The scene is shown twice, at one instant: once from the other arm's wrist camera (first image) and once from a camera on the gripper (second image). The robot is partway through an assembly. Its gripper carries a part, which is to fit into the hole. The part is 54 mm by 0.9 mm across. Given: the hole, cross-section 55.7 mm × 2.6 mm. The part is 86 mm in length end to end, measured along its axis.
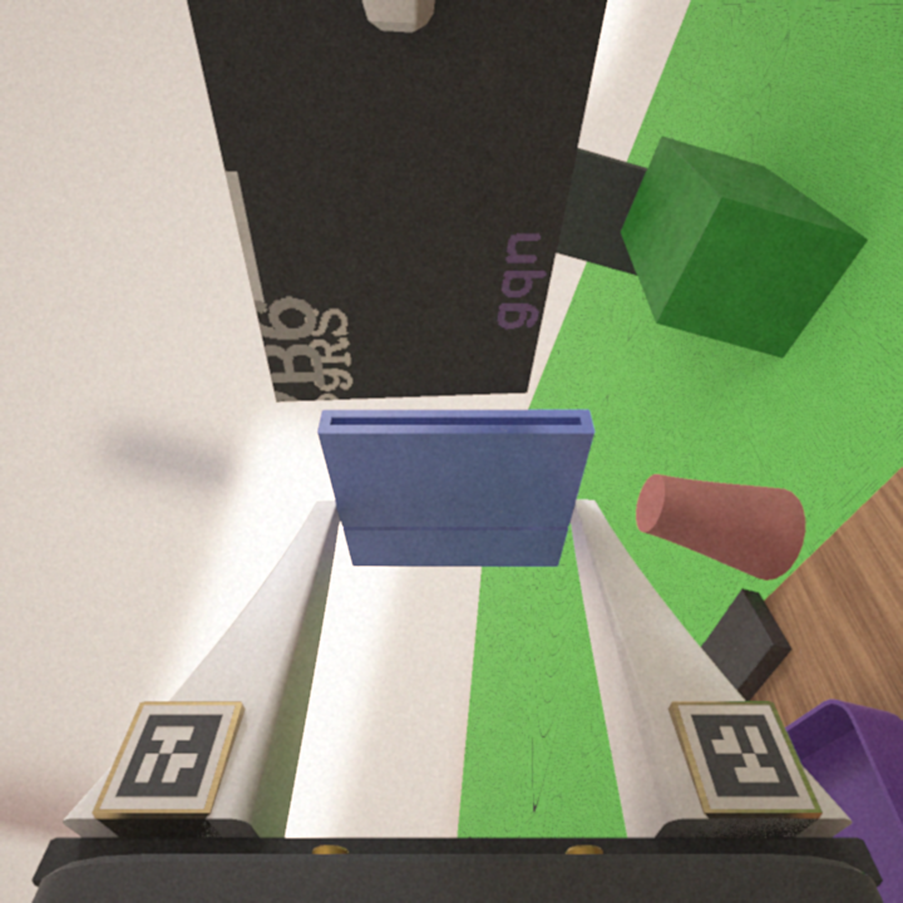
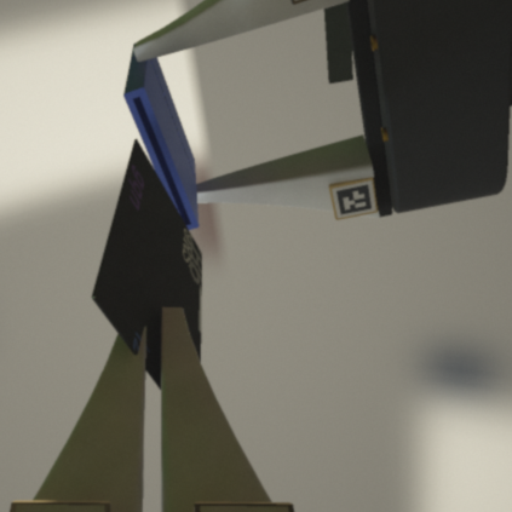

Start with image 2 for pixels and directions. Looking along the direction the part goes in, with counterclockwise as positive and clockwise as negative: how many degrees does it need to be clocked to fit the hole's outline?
-7°
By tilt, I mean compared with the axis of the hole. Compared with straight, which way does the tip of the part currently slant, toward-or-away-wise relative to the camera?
Away from the camera
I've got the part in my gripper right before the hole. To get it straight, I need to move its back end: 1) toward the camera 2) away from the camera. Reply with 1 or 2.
2
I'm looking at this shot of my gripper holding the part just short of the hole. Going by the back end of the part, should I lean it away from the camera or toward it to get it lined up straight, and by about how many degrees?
Away from the camera, 3°
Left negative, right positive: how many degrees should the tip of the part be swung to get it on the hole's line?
-3°
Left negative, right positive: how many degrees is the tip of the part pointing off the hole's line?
3°
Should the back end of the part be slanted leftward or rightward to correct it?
It should be slanted rightward.
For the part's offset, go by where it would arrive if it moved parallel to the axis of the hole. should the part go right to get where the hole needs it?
no
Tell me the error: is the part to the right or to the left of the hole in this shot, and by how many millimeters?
To the right, 2.6 millimeters
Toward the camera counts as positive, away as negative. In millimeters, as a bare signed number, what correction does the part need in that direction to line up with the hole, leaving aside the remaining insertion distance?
10.7
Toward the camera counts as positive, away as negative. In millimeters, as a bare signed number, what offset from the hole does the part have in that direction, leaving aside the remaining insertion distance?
-10.7
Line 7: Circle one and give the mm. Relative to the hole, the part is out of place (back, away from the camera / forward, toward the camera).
Back, away from the camera, 10.7 mm
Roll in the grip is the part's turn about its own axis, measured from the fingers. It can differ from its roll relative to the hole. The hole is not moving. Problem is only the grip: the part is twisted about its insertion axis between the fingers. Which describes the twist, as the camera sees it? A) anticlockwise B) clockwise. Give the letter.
A
